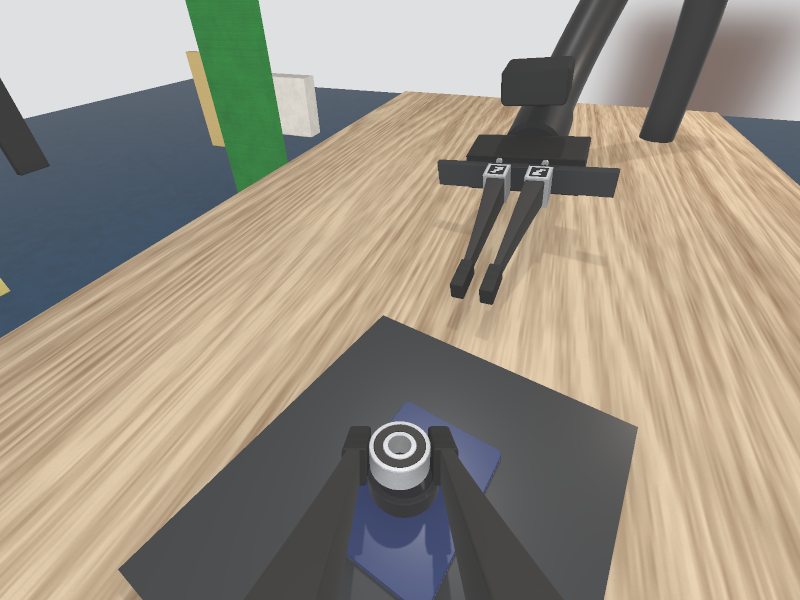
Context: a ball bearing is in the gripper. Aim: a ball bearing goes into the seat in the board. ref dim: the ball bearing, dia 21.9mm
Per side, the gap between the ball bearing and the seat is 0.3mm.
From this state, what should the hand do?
Tilt the ball bearing's top 8 deg nearer to the camera, pivoting on its lower end. Move the ball bearing 1.5 mm to the right and 1.6 mm further from the camera. Then push it straight in.

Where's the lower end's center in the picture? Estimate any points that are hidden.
[399, 462]

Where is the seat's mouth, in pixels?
[403, 466]

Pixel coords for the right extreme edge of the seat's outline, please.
[433, 467]

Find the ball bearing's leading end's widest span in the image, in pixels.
60 px

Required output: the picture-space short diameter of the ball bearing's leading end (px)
52 px

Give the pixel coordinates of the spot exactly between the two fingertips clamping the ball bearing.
[399, 441]

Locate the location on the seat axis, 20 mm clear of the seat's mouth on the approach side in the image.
[404, 437]

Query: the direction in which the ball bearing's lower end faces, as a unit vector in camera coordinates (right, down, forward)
[0.00, 0.86, 0.50]

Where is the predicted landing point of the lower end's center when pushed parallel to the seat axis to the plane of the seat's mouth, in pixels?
[399, 470]
